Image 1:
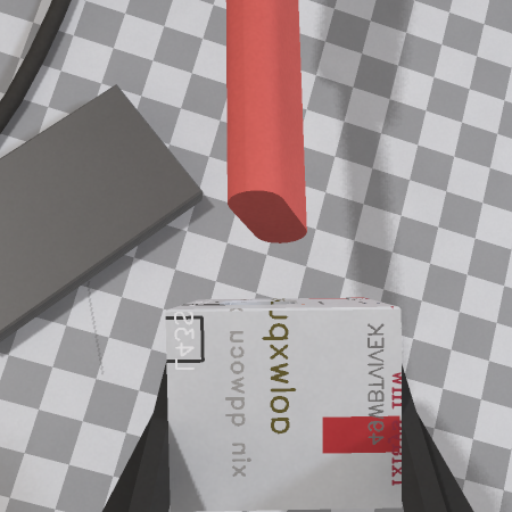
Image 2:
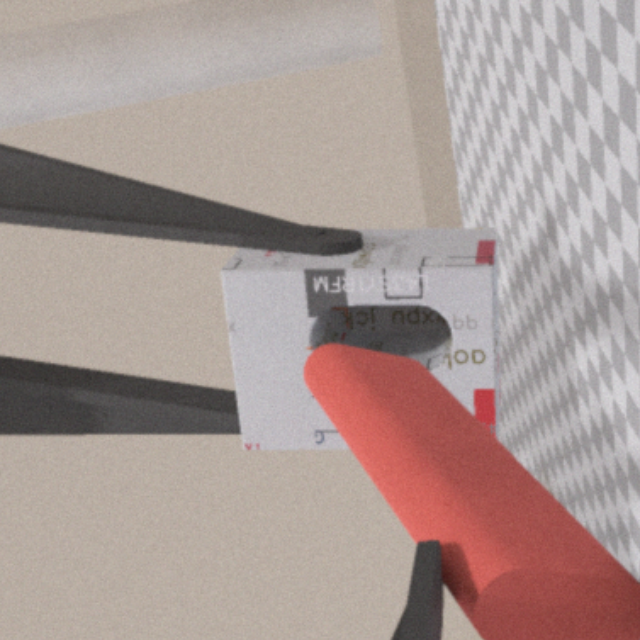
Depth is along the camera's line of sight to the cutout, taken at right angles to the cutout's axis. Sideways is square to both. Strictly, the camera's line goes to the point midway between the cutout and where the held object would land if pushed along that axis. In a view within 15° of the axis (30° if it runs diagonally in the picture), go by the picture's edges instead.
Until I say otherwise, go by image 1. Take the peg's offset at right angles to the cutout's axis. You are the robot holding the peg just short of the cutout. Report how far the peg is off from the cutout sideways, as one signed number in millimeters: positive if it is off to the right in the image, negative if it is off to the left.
+2.0 mm
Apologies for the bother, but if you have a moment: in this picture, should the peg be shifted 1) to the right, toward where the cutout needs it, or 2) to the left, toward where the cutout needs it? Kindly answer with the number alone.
2
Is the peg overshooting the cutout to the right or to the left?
right
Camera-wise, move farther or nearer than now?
Farther
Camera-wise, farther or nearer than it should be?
Nearer
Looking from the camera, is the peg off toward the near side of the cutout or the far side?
Near side
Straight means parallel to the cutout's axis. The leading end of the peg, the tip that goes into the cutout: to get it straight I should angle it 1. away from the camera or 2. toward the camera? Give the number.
1
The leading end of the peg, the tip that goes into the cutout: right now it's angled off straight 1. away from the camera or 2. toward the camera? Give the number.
2
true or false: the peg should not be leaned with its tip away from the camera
false
